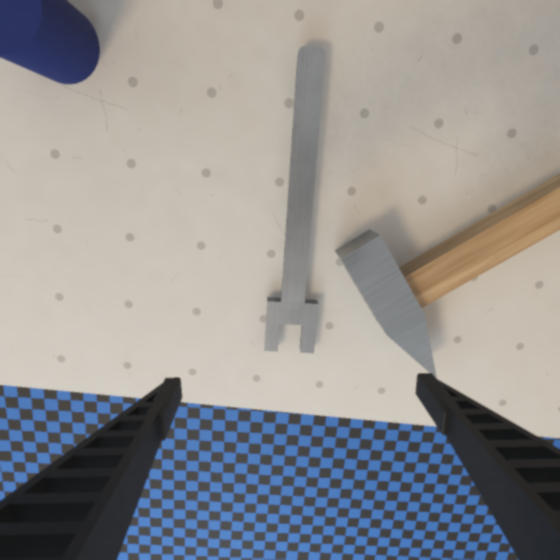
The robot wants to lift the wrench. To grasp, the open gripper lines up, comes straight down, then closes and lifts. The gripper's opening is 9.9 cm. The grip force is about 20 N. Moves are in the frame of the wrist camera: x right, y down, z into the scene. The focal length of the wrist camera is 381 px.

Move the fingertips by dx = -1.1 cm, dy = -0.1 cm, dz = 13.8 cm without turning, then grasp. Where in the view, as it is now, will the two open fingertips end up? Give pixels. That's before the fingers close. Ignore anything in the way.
[213, 336] and [339, 334]

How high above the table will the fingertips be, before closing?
1.6 cm

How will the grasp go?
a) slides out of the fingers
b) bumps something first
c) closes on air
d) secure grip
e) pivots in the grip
c

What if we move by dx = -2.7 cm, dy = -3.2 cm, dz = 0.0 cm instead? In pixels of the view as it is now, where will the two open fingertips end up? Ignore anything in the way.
[118, 311] and [352, 307]

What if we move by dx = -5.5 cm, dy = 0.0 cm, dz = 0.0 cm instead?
[50, 387] and [285, 383]

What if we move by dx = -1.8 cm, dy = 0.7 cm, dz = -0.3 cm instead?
[135, 407] and [374, 403]

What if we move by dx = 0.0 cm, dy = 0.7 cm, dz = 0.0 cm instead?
[182, 404] and [415, 400]
